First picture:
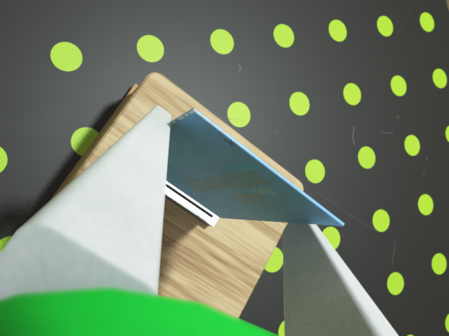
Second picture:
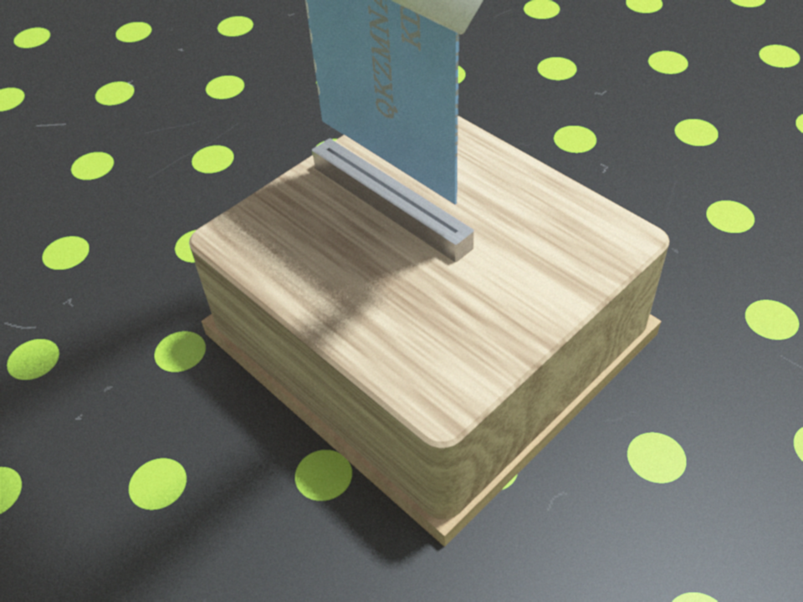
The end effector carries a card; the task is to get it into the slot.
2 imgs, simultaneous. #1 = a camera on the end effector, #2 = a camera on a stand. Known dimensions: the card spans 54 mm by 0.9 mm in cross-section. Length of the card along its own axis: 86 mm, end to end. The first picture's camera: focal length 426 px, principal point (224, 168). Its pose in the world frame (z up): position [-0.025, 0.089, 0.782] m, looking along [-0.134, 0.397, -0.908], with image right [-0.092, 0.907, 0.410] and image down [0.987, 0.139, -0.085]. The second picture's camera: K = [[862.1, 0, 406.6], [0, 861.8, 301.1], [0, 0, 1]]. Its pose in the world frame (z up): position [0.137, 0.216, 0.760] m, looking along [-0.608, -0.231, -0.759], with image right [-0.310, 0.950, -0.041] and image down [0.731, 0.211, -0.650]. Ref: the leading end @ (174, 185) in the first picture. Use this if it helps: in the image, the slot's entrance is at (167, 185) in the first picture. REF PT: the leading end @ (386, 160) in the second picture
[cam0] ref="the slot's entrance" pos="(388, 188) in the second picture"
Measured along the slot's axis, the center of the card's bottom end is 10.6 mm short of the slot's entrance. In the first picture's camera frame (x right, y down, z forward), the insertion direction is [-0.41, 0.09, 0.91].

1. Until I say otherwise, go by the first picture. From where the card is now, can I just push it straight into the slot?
Yes. It's lined up and straight, so slide it straight in.
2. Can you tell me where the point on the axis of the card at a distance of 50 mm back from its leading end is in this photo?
(219, 178)
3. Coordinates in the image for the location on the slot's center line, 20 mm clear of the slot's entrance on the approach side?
(180, 183)
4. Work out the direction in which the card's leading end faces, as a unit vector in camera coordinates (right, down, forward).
[-0.41, 0.08, 0.91]
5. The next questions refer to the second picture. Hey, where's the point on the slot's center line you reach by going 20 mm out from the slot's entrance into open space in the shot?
(384, 134)
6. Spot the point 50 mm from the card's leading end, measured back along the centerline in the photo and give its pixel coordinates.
(374, 1)
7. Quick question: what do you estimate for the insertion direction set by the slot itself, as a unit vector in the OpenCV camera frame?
[0.04, 0.65, 0.76]
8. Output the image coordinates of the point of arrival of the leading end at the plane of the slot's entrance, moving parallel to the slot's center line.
(388, 188)
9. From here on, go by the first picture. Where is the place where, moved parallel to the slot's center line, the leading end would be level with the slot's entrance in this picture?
(167, 186)
